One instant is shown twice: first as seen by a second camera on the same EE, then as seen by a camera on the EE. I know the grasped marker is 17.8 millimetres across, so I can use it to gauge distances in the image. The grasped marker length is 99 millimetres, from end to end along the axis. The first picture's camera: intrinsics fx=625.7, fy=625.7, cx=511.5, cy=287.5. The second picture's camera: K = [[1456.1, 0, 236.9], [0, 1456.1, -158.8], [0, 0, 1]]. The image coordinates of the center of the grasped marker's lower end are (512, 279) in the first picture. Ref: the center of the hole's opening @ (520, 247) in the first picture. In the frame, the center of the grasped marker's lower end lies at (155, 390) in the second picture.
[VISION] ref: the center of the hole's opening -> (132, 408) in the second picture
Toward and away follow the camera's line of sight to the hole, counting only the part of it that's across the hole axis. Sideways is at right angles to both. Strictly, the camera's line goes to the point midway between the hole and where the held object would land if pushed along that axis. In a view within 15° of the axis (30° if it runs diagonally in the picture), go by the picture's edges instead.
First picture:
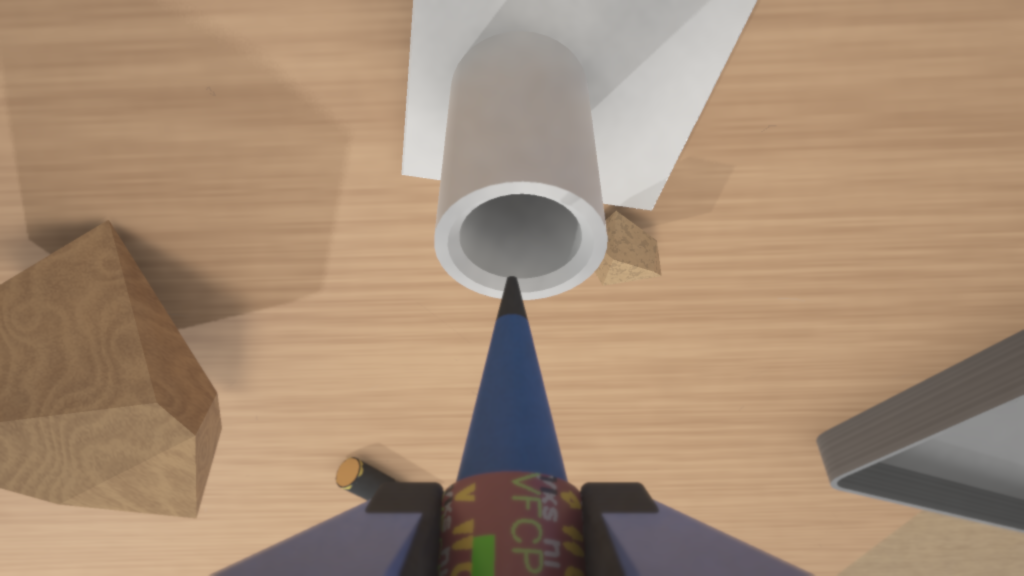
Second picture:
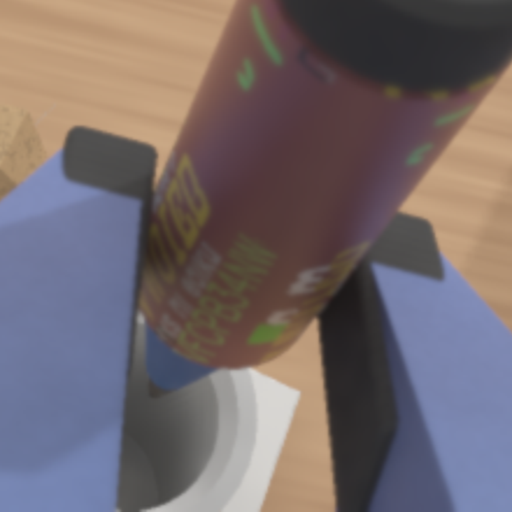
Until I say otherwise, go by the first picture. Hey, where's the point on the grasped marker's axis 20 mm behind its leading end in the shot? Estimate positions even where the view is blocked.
(512, 385)
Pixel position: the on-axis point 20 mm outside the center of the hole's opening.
(521, 344)
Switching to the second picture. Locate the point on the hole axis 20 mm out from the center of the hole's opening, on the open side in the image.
(163, 352)
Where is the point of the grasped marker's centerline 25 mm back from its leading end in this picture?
(200, 314)
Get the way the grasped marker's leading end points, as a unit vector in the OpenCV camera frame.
[-0.22, 0.59, 0.78]
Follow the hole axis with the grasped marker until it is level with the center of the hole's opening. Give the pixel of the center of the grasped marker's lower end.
(145, 408)
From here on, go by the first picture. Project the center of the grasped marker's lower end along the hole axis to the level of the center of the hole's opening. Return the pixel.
(512, 248)
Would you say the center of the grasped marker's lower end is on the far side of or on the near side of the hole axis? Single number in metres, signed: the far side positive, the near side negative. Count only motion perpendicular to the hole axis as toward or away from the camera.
0.0004
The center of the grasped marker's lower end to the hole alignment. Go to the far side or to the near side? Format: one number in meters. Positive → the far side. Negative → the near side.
-0.0004
